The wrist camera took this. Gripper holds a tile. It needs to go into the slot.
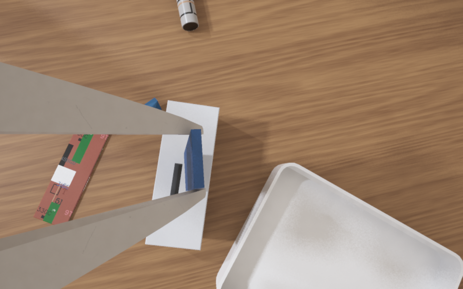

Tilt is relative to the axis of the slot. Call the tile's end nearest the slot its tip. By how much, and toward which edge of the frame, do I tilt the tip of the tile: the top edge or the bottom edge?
4° toward the top edge

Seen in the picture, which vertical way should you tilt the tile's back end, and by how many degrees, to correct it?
Down, 4°

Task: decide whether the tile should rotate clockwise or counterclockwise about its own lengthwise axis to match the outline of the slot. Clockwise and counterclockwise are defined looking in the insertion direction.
Clockwise

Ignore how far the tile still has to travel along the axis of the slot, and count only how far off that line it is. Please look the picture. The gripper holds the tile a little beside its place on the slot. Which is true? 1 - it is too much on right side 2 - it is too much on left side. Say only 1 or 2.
1

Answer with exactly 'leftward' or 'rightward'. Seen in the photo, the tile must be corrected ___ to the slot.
leftward

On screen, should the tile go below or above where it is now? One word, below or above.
below

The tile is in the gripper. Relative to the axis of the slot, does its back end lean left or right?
Right

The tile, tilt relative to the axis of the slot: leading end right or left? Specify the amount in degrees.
7° left
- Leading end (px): [188, 171]
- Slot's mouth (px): [175, 182]
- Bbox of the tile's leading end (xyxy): [183, 153, 192, 191]
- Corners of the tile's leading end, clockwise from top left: [183, 153], [190, 153], [192, 190], [185, 191]
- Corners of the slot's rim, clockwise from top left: [174, 162], [182, 163], [177, 202], [169, 201]
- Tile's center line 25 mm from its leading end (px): [190, 168]
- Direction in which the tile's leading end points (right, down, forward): [-0.21, 0.18, 0.96]

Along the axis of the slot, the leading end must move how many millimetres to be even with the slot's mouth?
Can't tell exactly when looking along the axis: probably 0 to 13 mm. A look from the side would help.
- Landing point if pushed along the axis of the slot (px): [188, 172]
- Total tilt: 8°
